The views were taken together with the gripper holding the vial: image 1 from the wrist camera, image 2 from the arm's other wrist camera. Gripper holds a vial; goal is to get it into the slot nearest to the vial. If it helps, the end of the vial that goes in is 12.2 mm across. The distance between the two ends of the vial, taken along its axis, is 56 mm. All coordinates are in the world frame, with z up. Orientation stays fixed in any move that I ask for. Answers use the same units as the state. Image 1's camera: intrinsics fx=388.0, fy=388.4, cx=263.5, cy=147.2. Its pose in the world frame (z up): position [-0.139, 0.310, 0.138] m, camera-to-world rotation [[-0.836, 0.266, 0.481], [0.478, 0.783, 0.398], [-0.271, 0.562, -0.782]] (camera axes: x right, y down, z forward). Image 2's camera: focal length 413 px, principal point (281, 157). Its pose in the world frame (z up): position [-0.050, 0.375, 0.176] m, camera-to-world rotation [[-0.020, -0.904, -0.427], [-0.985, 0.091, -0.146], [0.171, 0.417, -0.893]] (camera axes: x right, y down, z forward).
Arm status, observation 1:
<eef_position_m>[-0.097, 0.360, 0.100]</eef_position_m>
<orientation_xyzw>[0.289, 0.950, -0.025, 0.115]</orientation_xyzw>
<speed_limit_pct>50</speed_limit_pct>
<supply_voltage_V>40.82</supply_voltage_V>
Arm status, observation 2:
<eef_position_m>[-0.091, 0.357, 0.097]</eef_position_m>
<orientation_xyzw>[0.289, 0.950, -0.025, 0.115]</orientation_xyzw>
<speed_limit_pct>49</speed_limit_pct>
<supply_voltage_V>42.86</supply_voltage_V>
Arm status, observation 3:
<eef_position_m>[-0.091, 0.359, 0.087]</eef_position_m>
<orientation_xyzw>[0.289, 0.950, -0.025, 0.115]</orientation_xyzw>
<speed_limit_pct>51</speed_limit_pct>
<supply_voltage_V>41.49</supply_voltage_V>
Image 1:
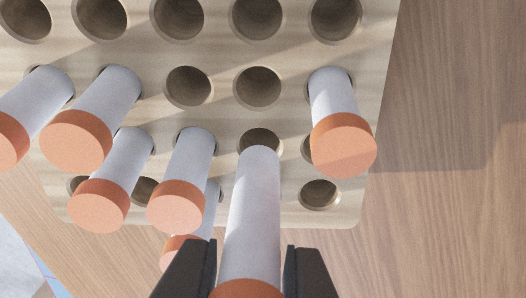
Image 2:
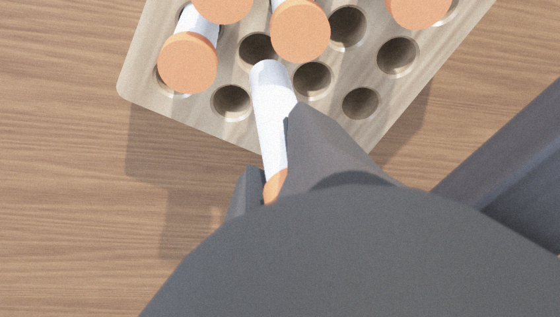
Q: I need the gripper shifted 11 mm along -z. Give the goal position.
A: [-0.091, 0.359, 0.076]
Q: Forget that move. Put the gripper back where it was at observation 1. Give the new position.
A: [-0.097, 0.360, 0.100]
